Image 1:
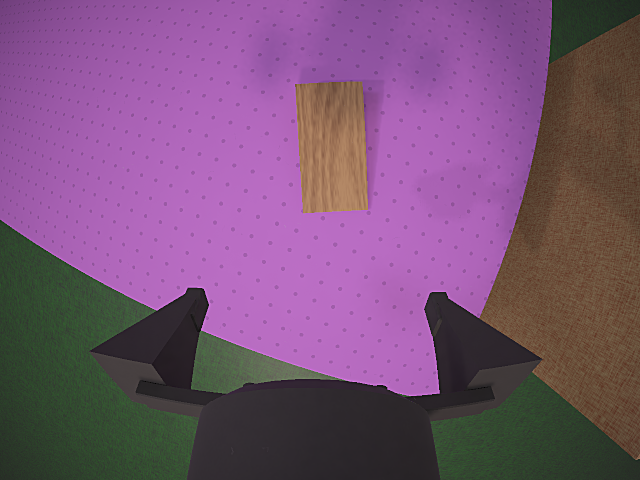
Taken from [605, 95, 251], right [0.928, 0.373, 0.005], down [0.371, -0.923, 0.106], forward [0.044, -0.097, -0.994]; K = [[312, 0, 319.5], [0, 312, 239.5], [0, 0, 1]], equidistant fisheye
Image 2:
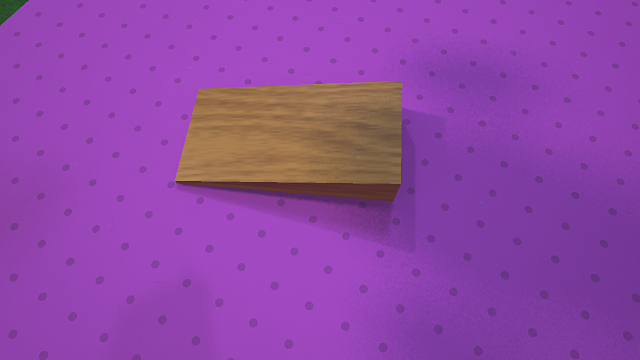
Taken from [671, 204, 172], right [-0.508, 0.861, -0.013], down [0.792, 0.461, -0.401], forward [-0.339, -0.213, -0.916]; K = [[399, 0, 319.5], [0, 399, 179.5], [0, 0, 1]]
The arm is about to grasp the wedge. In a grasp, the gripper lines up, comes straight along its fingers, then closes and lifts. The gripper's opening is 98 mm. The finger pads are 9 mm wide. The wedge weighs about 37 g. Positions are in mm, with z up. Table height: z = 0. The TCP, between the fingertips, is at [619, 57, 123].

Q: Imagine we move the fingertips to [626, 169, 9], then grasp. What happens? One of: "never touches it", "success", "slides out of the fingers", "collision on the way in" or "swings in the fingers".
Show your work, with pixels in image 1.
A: Open fingertips: [316, 128] and [436, 135]
Their height above the table: 9 mm
Way in: a finger hits the wedge at [307, 137].
Answer: collision on the way in
